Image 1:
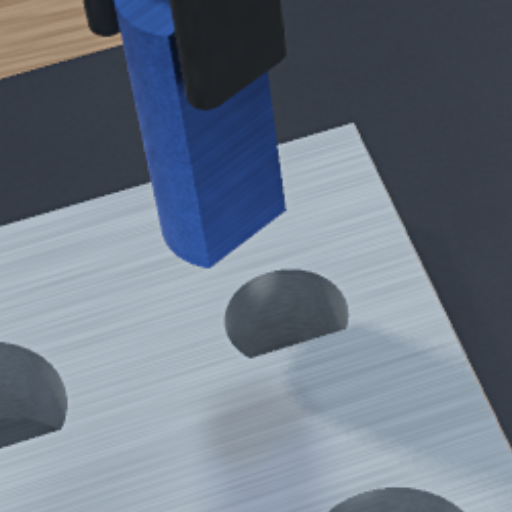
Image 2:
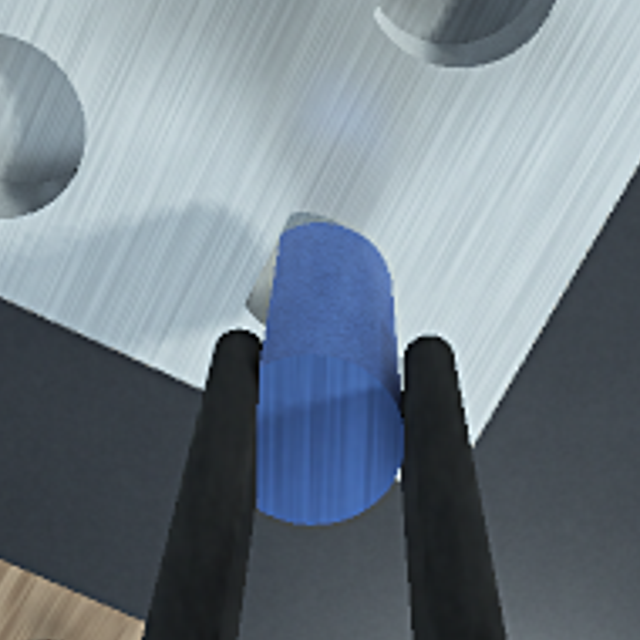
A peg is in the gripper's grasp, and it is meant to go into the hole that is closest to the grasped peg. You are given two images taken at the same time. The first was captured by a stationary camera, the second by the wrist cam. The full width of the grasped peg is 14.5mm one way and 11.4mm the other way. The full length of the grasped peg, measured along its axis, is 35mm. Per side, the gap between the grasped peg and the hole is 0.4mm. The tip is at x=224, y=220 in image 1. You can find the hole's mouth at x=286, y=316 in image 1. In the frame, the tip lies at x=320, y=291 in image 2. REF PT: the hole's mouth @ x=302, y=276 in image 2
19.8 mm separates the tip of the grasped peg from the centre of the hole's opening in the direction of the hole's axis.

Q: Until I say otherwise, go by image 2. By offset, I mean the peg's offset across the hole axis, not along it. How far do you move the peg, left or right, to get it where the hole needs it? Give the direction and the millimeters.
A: 2.1 mm left
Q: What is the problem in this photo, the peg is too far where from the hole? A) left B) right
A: B
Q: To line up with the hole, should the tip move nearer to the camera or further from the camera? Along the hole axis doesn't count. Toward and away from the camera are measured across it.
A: Further
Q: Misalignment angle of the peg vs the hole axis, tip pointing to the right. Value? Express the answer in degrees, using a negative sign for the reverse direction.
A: 0
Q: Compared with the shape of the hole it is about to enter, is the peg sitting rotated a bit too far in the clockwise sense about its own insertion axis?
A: No
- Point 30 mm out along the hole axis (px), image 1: x=261, y=143
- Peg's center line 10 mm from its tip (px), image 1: x=213, y=159
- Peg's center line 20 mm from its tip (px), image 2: x=316, y=366
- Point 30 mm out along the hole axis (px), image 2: x=292, y=376
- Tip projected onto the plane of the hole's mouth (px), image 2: x=324, y=234
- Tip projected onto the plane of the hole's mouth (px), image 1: x=242, y=330
